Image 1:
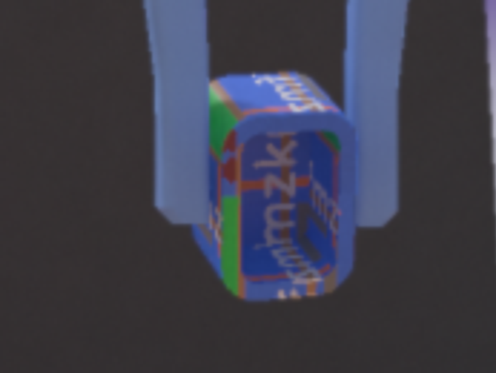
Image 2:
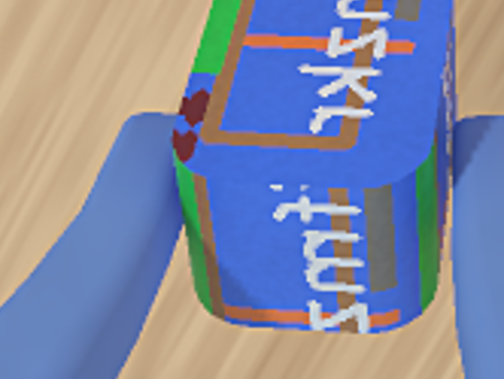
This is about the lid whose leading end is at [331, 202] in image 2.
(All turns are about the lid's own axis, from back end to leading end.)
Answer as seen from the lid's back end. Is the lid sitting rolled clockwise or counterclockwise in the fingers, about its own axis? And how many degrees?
5° clockwise
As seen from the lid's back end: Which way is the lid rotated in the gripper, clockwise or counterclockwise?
Clockwise
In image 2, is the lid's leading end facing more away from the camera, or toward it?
Away
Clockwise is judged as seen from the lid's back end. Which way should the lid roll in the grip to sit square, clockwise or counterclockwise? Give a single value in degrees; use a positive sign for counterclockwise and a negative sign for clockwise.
5
